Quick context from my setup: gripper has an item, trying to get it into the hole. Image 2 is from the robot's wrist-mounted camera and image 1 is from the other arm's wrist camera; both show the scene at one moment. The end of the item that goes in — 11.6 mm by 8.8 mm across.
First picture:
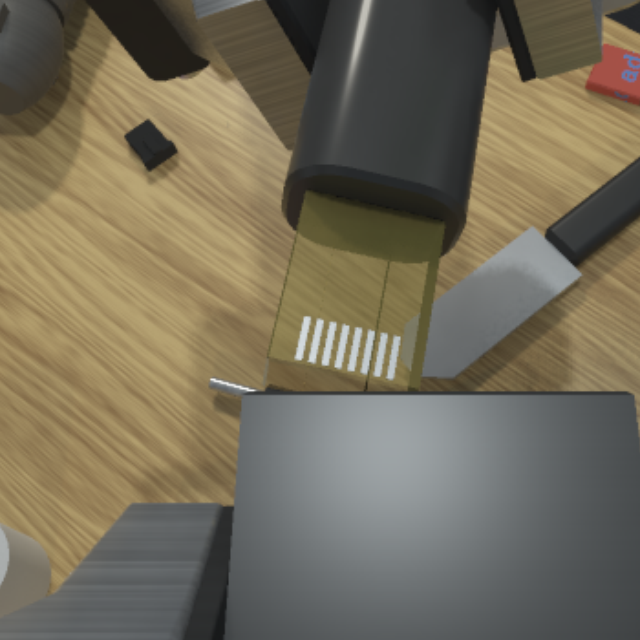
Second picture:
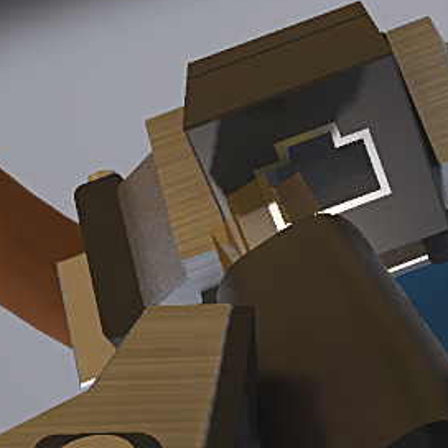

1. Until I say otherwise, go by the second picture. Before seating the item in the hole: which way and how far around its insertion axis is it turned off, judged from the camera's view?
counterclockwise 10°

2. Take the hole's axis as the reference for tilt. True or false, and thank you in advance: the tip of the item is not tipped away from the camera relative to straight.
False

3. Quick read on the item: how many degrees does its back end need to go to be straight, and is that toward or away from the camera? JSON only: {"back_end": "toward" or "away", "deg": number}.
{"back_end": "away", "deg": 2}

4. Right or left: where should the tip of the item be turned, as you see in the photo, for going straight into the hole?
right

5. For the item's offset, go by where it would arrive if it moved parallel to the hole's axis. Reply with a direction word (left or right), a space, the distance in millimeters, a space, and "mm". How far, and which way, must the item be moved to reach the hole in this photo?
right 7 mm

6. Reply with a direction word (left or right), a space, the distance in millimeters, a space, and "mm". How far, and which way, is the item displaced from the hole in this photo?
left 7 mm

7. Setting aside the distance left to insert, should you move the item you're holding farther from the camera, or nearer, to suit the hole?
Nearer

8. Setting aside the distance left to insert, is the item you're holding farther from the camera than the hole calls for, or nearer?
Farther

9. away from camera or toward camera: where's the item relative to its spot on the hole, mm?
away from camera, 1 mm
